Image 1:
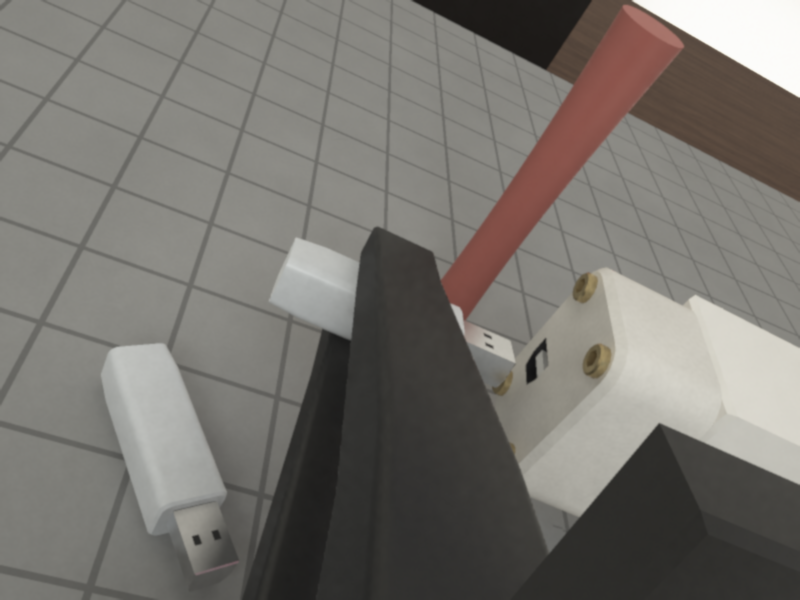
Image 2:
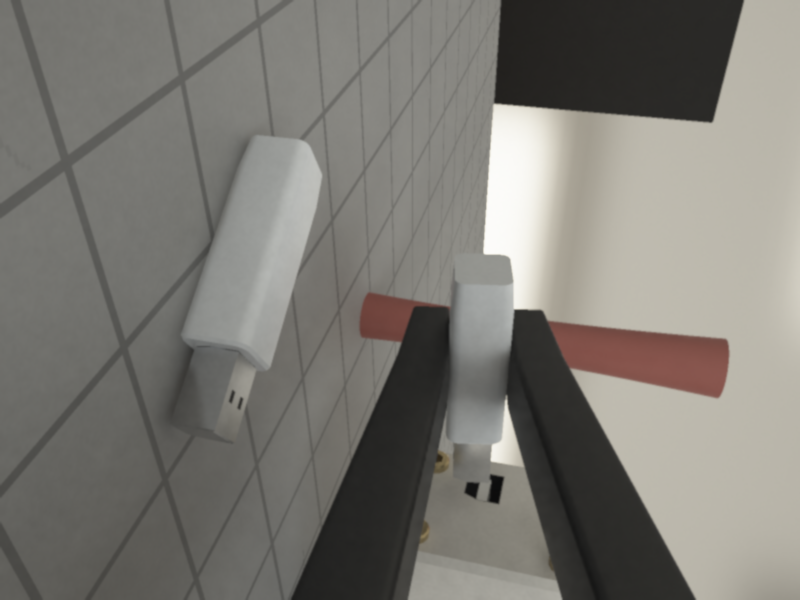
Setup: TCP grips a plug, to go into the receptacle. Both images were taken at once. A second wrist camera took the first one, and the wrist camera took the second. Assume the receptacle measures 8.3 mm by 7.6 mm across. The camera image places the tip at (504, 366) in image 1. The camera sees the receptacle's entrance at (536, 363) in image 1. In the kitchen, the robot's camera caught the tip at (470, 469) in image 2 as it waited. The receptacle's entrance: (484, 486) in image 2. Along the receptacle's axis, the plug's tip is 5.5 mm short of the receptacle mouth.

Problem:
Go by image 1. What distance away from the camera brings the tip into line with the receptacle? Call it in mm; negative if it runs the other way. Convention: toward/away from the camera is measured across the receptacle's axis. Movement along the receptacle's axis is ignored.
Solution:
-0.8

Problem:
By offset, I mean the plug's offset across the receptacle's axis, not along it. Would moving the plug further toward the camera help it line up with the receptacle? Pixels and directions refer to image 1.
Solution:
Yes

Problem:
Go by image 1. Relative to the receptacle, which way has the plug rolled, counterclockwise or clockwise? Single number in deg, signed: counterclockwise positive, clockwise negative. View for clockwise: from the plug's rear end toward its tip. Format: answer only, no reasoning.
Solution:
+11

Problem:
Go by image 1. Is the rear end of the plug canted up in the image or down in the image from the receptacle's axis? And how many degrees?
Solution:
1° down

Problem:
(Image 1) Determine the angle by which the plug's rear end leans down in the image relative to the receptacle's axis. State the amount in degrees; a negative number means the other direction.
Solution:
+1
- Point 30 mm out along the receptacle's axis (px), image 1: (401, 300)
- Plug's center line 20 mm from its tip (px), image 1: (413, 326)
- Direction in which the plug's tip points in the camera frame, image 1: [0.89, 0.40, 0.21]
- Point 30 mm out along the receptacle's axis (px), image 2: (495, 372)
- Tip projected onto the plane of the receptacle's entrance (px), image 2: (468, 488)
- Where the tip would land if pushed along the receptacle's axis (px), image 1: (528, 376)

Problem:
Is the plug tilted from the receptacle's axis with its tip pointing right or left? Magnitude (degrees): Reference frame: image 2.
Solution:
1° right

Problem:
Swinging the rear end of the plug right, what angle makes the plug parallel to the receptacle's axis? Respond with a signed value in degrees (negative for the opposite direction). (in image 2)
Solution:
+1
